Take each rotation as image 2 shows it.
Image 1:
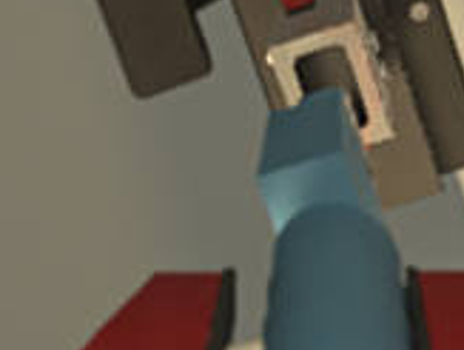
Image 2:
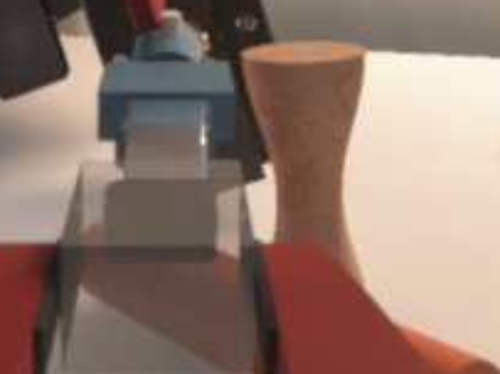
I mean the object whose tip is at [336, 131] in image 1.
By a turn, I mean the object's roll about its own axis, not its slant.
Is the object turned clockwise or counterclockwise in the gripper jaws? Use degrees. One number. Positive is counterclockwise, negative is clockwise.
-18

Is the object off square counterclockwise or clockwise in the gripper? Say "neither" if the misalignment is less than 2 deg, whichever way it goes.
clockwise
